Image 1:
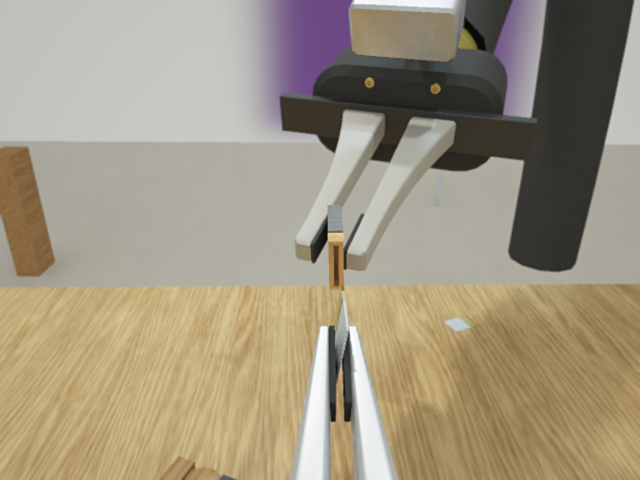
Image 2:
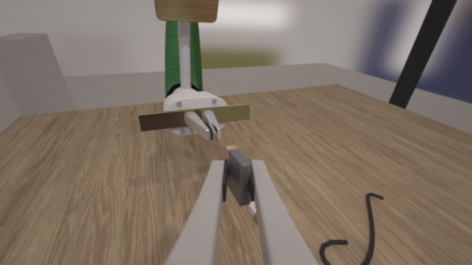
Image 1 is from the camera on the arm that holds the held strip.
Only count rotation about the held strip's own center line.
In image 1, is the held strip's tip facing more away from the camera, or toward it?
away
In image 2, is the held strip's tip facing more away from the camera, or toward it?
toward
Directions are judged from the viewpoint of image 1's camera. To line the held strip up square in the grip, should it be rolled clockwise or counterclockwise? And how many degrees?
10.3 deg counterclockwise
